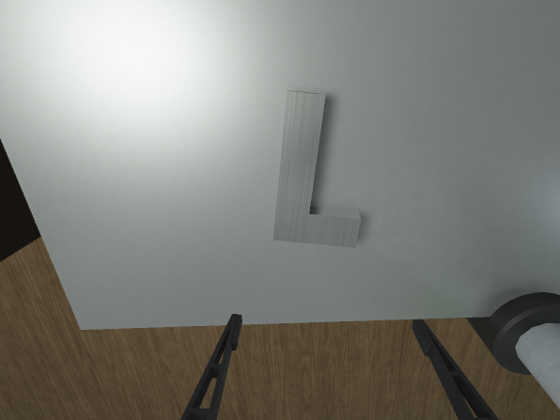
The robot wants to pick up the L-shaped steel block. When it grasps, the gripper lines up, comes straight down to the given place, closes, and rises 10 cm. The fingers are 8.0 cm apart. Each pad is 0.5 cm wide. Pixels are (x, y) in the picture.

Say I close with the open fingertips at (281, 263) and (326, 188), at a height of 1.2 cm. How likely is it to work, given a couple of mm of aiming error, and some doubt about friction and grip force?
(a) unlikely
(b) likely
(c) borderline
c
